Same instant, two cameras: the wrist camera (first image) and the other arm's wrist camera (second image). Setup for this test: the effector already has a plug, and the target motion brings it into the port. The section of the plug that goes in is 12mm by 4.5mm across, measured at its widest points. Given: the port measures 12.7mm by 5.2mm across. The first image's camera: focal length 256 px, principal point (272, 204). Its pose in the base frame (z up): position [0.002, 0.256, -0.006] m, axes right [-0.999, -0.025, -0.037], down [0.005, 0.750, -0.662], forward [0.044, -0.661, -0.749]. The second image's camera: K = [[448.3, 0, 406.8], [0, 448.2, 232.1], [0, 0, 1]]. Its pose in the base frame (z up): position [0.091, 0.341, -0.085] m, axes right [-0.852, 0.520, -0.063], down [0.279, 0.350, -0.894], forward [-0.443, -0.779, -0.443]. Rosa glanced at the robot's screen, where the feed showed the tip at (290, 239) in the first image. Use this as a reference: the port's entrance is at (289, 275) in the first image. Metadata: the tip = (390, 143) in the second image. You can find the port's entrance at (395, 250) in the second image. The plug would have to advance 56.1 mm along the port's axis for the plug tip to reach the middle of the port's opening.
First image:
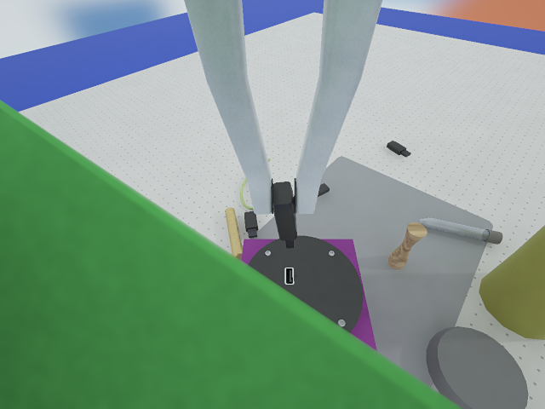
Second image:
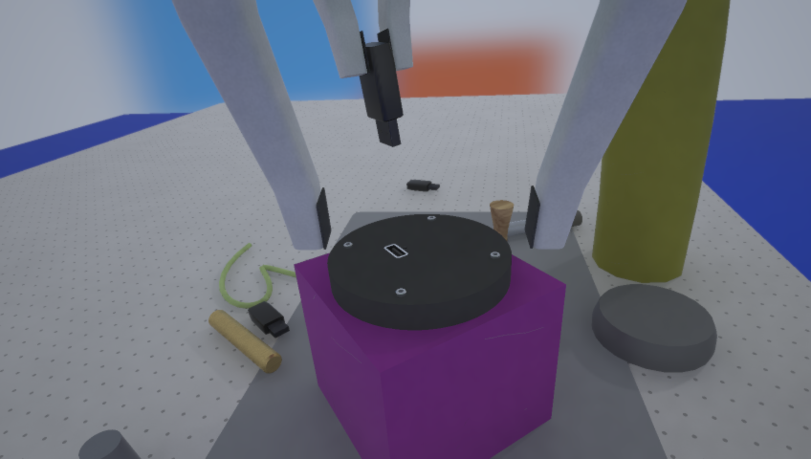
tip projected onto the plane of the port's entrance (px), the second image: (399, 254)
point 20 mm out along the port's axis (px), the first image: (289, 263)
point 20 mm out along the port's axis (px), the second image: (392, 214)
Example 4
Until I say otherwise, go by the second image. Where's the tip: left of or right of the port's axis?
right
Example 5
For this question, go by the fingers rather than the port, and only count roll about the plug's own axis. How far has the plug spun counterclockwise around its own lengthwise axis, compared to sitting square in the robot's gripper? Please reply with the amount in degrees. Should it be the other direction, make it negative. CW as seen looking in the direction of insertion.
1
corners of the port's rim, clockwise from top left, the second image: (385, 247), (394, 244), (406, 254), (397, 257)
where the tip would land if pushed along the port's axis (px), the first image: (288, 280)
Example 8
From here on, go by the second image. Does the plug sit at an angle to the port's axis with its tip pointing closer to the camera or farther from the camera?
farther
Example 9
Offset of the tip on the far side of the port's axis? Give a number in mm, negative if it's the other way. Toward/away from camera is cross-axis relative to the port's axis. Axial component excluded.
-4
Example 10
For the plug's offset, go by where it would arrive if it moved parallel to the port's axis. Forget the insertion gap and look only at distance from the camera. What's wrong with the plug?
Too close to the camera.
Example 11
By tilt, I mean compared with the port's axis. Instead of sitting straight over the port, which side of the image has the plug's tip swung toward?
Right
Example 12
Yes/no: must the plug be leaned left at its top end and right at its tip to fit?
no
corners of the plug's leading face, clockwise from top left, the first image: (286, 232), (293, 231), (294, 248), (286, 248)
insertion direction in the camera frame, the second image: [0.06, 0.89, 0.44]
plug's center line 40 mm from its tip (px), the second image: (372, 47)
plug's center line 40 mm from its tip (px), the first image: (282, 194)
